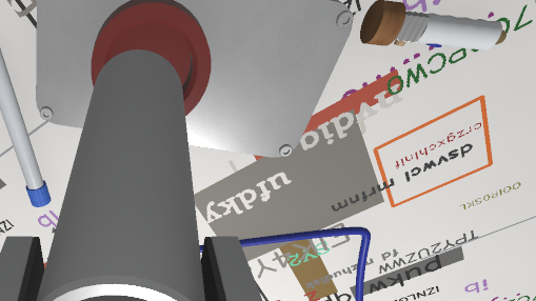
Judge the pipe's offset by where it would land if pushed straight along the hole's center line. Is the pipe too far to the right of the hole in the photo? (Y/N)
N
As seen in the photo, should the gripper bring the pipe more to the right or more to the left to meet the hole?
It should bring it more to the right.
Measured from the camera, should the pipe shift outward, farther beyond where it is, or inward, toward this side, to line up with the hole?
Inward
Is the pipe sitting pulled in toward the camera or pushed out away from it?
Pushed out away from the camera, 3.8 mm.
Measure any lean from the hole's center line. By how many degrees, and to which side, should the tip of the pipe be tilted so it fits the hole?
1.8° to the left
